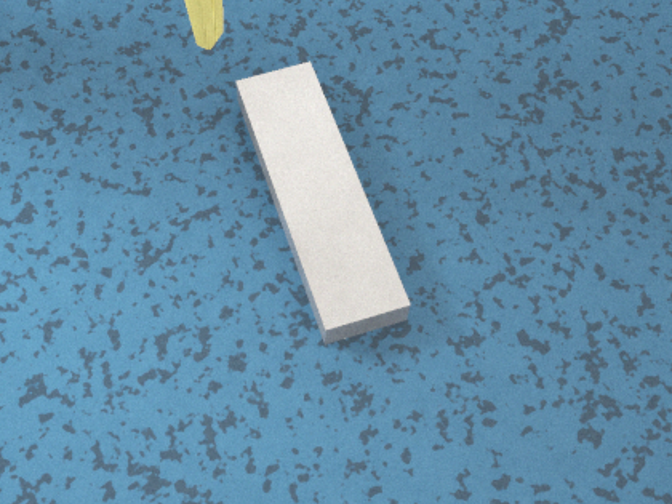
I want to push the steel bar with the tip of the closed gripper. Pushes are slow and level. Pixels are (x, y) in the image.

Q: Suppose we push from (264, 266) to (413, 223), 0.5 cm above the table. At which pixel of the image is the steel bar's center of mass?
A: (317, 194)

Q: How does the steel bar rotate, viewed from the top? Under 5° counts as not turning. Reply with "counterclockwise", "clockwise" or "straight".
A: counterclockwise
